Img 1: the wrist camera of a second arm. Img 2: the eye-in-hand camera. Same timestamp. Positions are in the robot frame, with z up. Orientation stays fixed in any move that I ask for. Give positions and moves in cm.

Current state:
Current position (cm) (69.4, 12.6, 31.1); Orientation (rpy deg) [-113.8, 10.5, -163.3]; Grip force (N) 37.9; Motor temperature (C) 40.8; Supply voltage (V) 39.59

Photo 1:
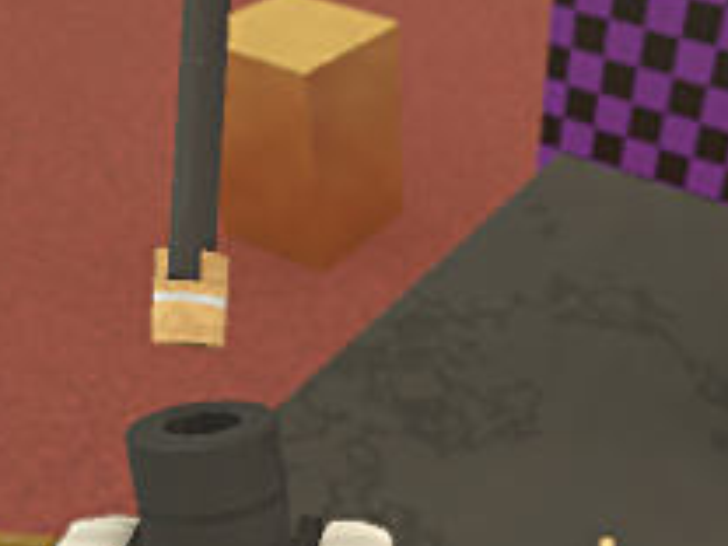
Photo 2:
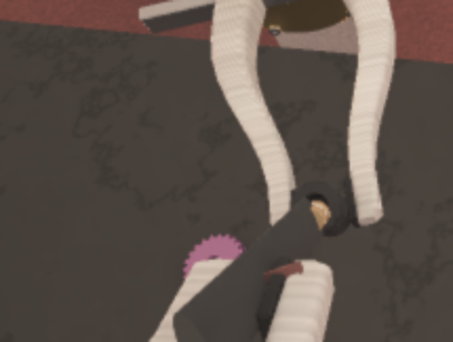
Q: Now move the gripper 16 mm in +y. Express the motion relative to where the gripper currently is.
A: (0.0, 1.6, 0.0)
